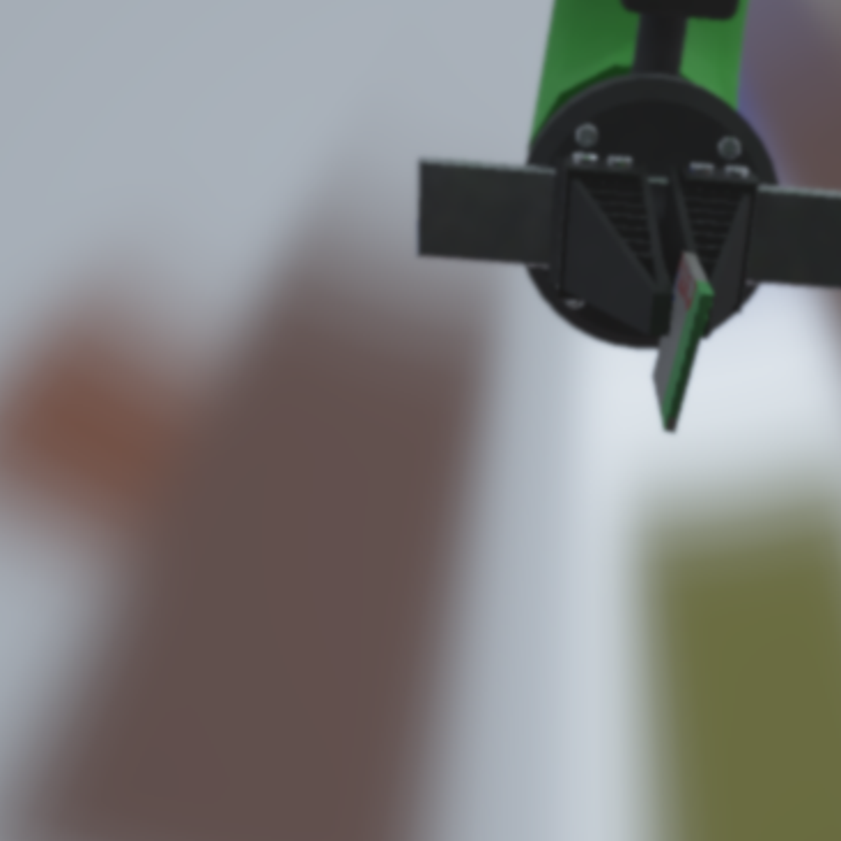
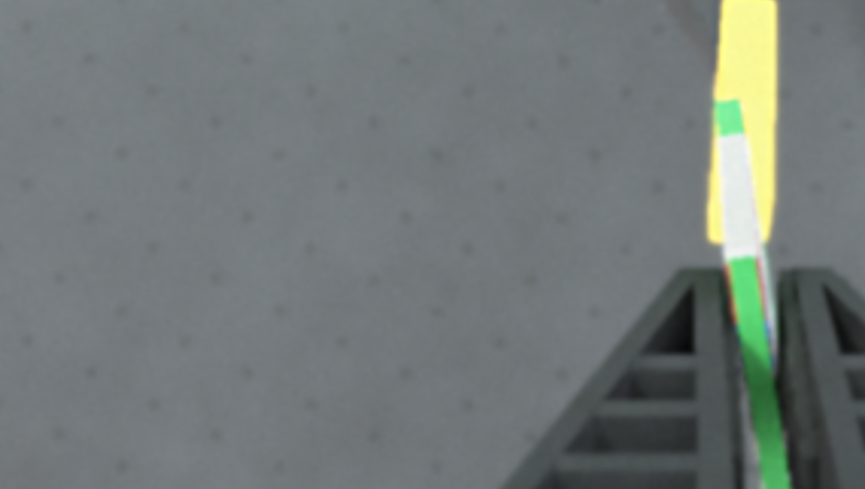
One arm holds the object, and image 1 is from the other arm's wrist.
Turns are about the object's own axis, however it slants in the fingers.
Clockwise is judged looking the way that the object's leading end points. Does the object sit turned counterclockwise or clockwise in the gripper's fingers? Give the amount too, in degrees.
counterclockwise, 9°
